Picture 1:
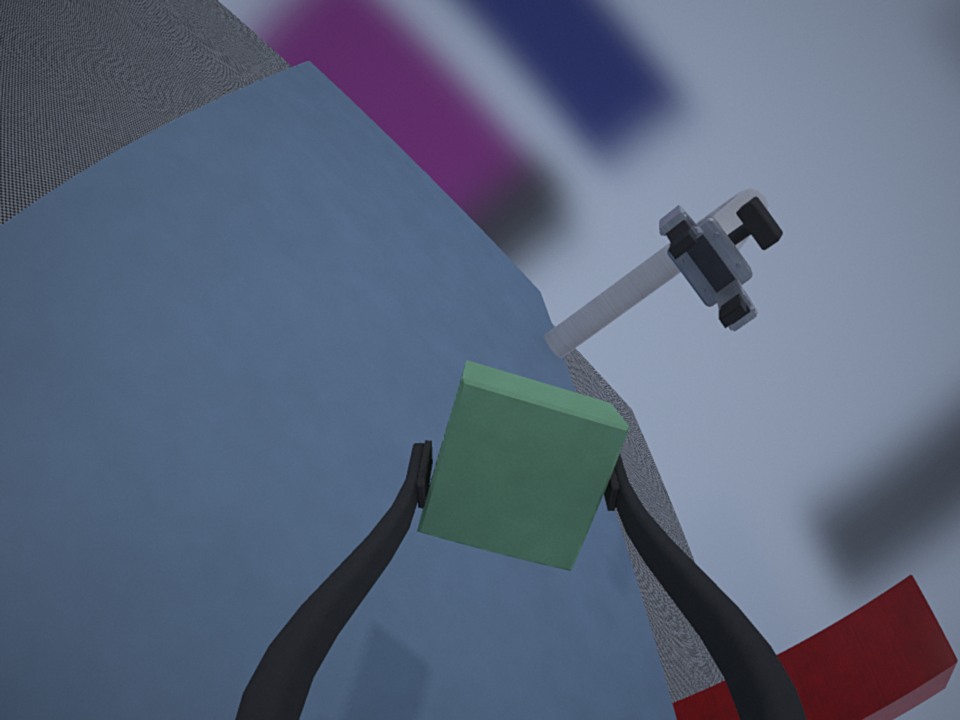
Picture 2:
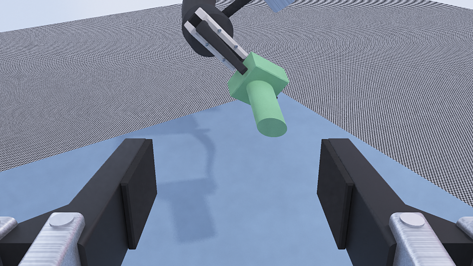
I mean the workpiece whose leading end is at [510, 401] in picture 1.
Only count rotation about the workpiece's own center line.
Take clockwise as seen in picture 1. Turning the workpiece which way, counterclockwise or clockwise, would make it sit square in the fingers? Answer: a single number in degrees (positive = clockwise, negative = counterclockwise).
-16
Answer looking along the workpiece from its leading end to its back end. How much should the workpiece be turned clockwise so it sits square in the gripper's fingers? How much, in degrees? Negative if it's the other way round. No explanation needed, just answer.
+16
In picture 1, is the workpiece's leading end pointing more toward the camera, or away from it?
away
